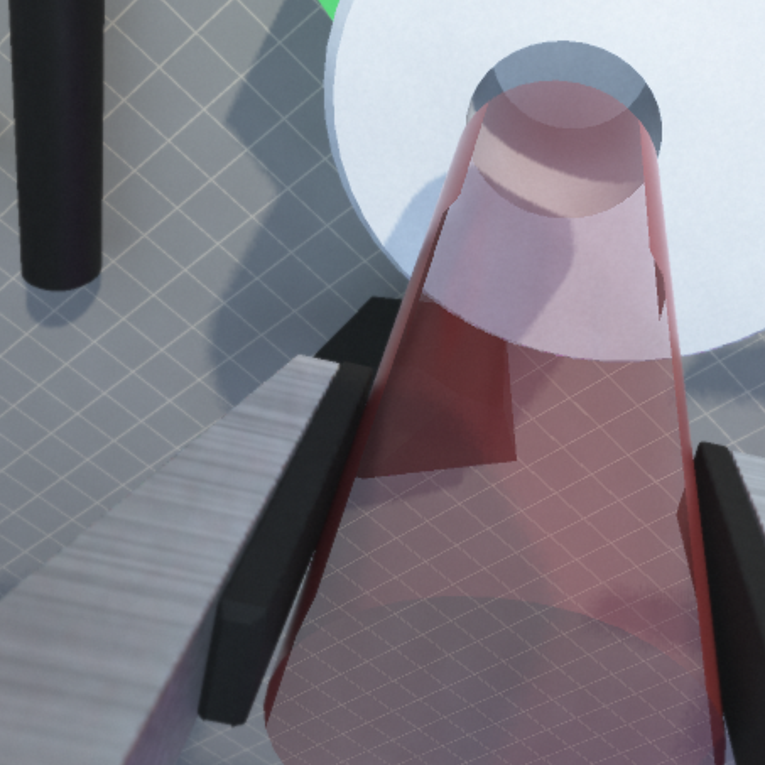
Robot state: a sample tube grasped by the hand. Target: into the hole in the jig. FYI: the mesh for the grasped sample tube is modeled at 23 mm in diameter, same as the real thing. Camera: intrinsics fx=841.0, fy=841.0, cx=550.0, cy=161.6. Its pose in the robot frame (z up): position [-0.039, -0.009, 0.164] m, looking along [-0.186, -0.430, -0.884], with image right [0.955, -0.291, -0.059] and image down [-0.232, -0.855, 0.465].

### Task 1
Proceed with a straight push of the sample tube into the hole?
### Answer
Yes. It's lined up and straight, so push it straight in.

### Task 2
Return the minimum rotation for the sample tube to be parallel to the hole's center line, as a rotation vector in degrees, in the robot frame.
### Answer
[0, 0, 0]

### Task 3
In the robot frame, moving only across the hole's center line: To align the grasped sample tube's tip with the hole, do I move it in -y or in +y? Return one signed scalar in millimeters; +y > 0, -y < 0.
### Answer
-0.1

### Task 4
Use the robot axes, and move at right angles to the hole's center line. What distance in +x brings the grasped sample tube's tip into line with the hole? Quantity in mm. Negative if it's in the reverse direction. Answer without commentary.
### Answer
0.4

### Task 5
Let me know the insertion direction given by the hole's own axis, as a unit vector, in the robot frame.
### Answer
[0.00, 0.00, -1.00]

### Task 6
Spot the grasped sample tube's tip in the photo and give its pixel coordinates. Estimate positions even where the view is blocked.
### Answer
(556, 171)

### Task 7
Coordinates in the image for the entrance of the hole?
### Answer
(563, 134)

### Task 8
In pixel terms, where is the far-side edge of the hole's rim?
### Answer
(554, 217)

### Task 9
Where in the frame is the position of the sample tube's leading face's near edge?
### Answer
(565, 87)

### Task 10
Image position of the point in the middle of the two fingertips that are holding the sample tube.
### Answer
(528, 440)

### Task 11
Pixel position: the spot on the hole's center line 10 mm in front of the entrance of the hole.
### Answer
(559, 172)

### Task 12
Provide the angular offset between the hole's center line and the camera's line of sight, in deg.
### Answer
25.9 deg

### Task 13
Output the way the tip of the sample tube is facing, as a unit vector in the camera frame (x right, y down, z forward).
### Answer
[0.06, -0.46, 0.88]

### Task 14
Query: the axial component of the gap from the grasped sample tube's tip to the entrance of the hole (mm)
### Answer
9.7 mm

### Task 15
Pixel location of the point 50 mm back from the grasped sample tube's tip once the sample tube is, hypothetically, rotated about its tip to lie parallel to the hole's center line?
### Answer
(512, 562)

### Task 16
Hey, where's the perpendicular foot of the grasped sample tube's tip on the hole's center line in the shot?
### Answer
(559, 171)

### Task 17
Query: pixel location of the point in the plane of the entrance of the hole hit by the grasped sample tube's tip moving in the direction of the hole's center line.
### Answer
(560, 134)

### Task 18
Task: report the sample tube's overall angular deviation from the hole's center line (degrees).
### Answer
0.0 deg
